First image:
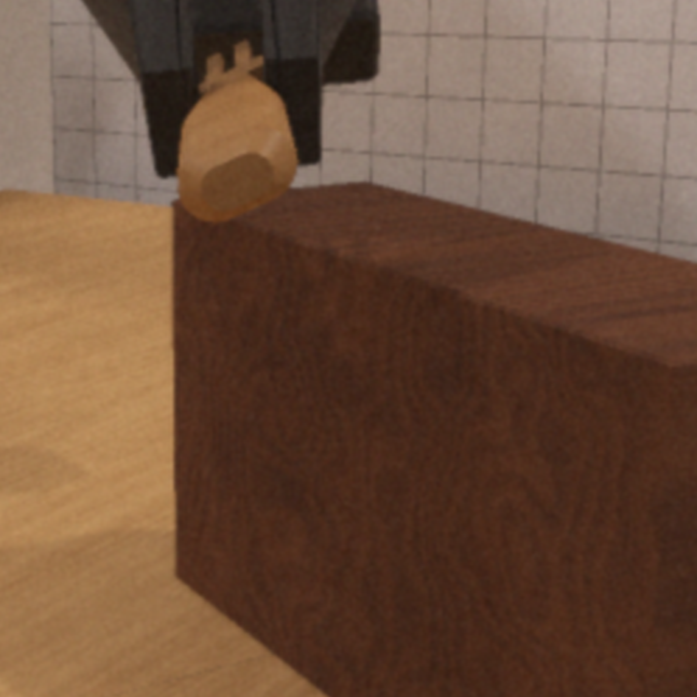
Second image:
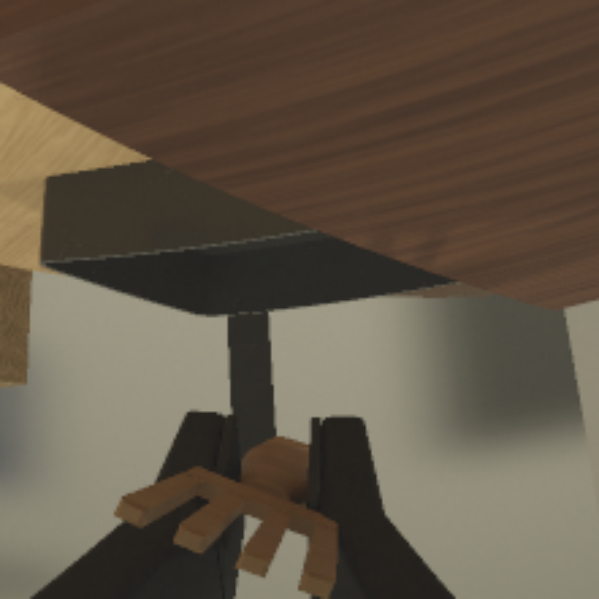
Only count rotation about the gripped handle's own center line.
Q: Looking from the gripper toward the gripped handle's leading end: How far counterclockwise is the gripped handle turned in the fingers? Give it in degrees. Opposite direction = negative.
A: -20
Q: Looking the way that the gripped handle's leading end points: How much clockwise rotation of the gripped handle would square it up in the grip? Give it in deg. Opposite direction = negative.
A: -20
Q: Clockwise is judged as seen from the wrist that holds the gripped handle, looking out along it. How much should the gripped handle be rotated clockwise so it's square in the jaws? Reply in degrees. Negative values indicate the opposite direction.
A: -20
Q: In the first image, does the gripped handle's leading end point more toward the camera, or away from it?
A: Toward
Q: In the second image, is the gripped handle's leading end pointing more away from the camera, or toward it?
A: Away
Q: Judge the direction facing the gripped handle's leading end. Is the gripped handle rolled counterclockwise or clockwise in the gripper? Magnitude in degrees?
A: Counterclockwise, 20°
